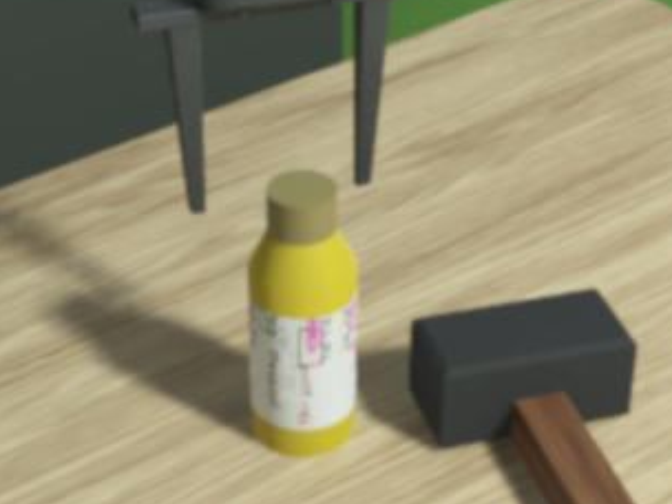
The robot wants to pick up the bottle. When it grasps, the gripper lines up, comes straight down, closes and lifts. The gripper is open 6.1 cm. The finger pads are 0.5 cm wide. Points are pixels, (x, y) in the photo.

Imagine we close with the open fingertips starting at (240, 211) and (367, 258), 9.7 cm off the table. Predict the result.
It's held firmly, and lifts cleanly.
